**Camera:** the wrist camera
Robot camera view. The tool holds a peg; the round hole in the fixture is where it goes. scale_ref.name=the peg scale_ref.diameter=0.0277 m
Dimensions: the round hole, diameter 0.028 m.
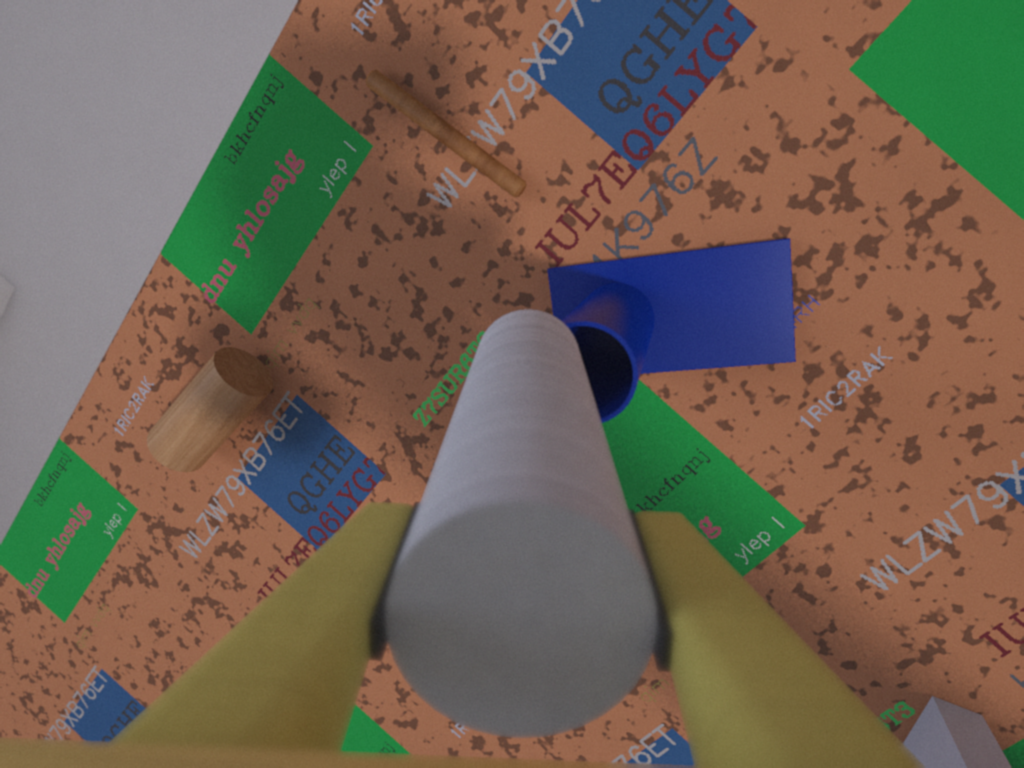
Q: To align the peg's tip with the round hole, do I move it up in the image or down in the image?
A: Down
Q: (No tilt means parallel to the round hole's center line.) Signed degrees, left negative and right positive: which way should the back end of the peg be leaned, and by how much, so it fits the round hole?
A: -12.8°
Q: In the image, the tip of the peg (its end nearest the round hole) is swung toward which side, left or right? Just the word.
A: left
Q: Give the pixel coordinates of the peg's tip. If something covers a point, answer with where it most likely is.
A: [528, 360]
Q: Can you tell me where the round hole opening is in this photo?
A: [583, 374]
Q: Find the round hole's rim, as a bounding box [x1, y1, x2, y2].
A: [535, 325, 633, 420]
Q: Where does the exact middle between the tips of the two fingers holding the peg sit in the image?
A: [523, 519]
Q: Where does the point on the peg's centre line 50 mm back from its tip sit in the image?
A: [526, 419]
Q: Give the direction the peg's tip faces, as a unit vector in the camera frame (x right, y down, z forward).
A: [0.03, -0.27, 0.96]
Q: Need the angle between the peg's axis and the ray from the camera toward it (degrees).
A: 13.4°
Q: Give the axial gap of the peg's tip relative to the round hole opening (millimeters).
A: 12 mm
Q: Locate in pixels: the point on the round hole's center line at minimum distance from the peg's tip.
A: [576, 385]
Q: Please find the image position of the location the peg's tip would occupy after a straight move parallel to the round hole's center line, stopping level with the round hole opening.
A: [537, 351]
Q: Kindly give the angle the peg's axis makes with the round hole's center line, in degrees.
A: 12.8°
